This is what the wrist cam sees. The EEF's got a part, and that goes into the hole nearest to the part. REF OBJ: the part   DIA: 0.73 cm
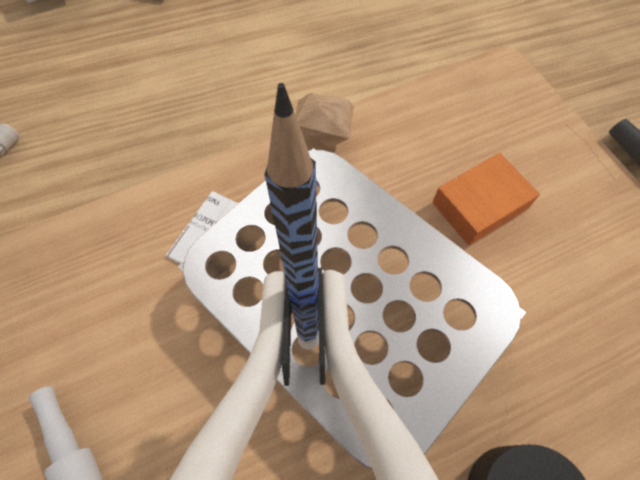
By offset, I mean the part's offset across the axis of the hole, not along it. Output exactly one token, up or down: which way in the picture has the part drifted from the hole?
up
